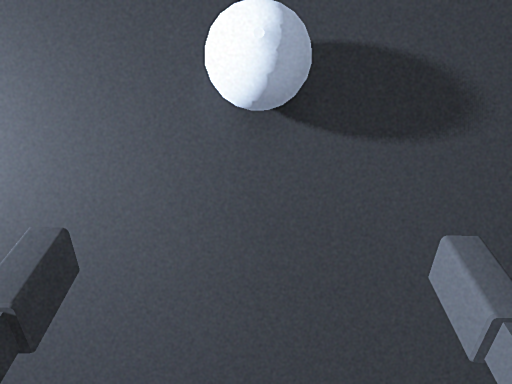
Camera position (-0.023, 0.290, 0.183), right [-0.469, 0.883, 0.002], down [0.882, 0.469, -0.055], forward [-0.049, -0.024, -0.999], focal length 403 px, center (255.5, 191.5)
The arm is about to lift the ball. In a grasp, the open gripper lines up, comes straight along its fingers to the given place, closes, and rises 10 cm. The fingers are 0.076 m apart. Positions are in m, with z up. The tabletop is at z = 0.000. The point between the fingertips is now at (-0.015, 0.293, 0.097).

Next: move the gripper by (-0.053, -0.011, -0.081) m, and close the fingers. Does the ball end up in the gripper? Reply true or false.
false
